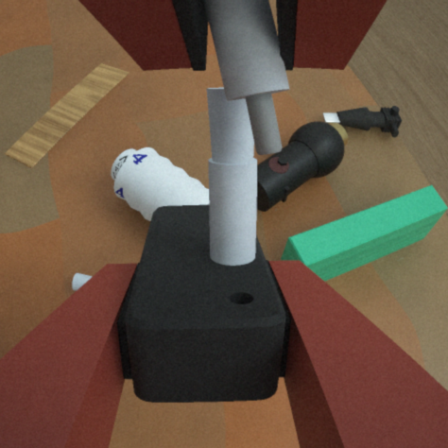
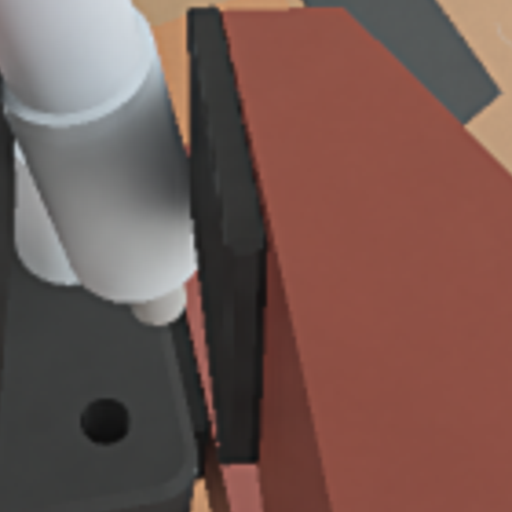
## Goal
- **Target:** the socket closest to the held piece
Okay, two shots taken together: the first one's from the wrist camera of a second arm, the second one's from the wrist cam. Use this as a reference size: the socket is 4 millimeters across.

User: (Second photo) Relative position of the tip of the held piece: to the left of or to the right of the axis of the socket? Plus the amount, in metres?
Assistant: right, 0.0038 m

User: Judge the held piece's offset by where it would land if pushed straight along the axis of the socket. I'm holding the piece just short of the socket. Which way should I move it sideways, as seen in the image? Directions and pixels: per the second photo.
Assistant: Left.

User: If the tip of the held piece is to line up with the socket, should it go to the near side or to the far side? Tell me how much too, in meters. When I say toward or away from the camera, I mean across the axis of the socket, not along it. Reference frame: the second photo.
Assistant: far side, 0.0003 m

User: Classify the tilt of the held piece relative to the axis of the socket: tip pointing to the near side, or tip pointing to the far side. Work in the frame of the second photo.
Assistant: near side

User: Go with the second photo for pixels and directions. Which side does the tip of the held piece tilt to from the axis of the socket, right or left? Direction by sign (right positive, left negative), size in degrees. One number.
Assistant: +11

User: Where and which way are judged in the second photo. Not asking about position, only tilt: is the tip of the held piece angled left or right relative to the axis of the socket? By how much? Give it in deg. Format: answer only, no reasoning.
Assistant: right, 11°

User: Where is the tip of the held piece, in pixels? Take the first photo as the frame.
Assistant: [269, 152]

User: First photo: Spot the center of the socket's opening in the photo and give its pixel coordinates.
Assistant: [241, 298]

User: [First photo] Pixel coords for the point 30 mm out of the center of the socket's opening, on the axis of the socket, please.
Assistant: [242, 107]

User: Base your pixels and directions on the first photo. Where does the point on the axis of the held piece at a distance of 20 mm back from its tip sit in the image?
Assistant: [239, 15]

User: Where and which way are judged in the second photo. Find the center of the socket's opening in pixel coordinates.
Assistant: [105, 421]

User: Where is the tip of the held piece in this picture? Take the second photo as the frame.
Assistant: [160, 303]

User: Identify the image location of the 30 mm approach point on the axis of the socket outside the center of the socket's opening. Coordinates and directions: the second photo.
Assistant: [103, 257]

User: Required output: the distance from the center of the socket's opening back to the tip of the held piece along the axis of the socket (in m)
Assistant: 0.0237 m

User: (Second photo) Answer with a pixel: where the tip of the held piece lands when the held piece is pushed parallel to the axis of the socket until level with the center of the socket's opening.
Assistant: [153, 425]

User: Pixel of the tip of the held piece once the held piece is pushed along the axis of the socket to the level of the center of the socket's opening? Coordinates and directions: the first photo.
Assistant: [264, 300]
